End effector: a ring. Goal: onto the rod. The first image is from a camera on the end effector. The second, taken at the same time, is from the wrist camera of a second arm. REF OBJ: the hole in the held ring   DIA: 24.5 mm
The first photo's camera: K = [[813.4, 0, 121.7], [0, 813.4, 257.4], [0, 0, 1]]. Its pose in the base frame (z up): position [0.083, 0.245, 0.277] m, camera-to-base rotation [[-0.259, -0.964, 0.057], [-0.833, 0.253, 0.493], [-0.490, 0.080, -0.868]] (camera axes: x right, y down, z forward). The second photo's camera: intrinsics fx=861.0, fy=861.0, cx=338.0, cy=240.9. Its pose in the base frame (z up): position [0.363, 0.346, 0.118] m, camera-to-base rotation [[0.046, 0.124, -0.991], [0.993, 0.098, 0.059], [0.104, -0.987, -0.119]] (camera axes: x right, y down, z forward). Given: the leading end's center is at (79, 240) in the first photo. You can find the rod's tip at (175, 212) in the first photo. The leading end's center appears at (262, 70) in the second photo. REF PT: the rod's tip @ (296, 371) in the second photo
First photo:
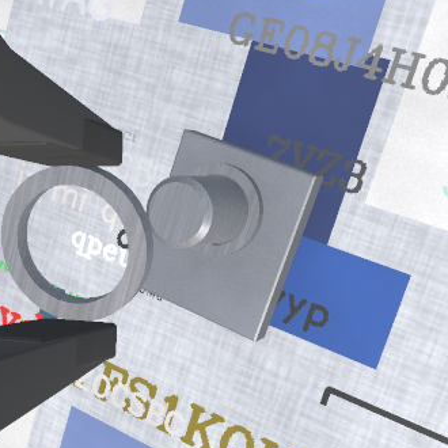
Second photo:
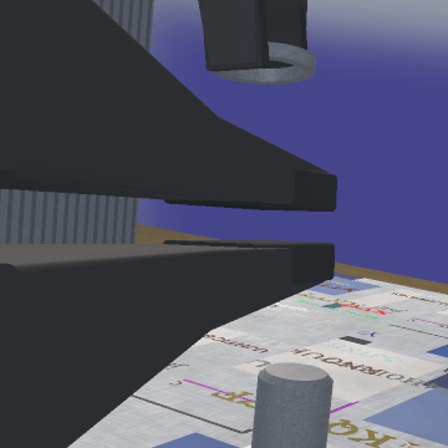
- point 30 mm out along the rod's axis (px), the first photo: (129, 215)
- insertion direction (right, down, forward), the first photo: [0.49, -0.08, 0.87]
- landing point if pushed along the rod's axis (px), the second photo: (235, 358)
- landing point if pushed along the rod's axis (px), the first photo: (238, 222)
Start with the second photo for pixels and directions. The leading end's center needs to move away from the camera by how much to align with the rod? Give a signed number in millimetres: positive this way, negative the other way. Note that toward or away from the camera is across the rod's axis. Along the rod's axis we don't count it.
-8.9
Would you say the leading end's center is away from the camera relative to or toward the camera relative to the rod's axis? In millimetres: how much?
away, 8.9 mm
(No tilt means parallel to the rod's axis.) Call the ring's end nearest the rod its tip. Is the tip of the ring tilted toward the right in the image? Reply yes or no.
yes
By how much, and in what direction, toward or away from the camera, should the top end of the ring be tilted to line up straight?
11° toward the camera
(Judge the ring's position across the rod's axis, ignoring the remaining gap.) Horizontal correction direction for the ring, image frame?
right
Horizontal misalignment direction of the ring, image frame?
left
